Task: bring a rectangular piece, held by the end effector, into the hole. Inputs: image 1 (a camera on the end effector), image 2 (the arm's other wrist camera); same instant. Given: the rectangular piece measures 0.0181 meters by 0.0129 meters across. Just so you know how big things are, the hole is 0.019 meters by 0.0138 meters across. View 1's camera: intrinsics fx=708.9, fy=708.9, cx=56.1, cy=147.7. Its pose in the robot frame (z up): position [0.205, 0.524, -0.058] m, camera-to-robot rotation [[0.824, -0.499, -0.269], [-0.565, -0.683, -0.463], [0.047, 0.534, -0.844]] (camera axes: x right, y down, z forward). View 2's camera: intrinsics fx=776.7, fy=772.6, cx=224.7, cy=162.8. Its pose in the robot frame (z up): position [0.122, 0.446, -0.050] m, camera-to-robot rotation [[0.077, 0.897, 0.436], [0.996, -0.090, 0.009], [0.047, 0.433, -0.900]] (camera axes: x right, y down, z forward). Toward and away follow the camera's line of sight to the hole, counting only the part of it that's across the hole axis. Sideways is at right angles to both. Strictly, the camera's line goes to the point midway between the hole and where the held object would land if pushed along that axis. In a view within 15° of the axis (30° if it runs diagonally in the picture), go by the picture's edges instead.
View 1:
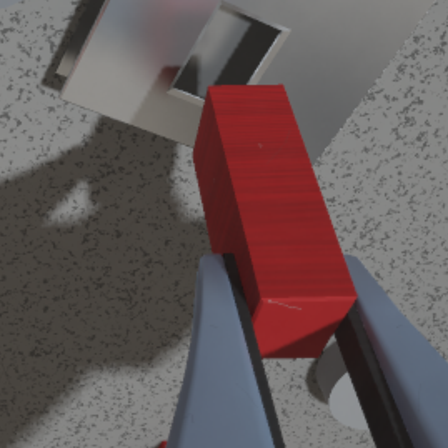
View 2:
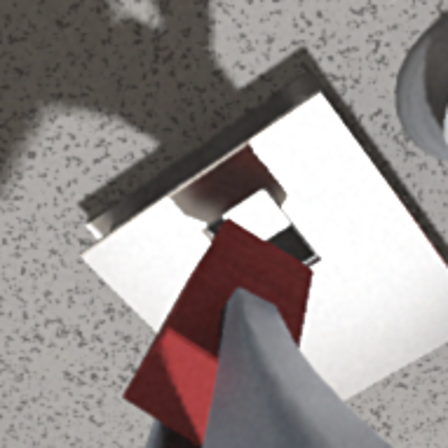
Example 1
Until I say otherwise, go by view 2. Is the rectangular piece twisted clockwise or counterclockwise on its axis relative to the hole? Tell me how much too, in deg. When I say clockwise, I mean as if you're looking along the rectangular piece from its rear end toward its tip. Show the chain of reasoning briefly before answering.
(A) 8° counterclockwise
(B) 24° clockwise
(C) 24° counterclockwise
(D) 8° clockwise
Across its tip, its midline runs from (209, 242) to (295, 296)
Matched to the hole, that would run from (223, 229) to (281, 309)
So it's rolled about 24° counterclockwise
Final answer: C

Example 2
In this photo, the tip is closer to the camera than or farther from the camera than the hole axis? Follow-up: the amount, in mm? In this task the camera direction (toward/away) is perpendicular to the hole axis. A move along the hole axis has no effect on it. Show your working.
View 2: tip at (252, 269), hole at (262, 244)
View 1: tip at (234, 120), hole at (227, 62)
Let g be the gap along the axis, d the offset away from view 2's camera, and s the offset to the right in view 2
s ≈ -2.5 mm
In view 2 it looks 4.1 mm out along the axis: 0.53 g + 0.85 d + 0.01 s = 4.1
In view 1 it looks -4.0 mm across the axis (right is positive): 1.0 d - 0.09 s = -4.0
Solving: g = 14.6 mm, d = -4.2 mm
Final answer: closer, 4.2 mm

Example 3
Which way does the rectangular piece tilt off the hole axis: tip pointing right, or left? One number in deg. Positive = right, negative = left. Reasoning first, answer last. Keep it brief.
Tip at (252, 269)
30 mm back along its center line: (219, 356)
If it were straight, that would be at (269, 385)
The difference has a component of 43.7 px left
At about 6.98 px/mm, that's 43.7 / 6.98 = 6.3 mm
Its rear end leans asin(6.3 / 30) = 12° that way, so its tip points right
Final answer: 12

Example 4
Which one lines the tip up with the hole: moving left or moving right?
right

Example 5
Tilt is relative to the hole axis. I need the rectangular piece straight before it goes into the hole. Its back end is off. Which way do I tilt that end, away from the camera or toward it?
Away from the camera.

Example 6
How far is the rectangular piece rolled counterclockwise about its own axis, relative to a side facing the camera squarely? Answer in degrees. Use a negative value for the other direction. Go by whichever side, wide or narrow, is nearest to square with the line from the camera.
-12
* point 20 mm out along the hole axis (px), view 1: (256, 112)
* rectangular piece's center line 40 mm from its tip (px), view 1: (289, 322)
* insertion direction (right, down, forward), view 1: [-0.05, -0.53, 0.84]
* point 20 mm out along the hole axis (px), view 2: (272, 305)
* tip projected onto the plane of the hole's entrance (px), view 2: (246, 228)
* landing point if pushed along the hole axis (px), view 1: (215, 83)
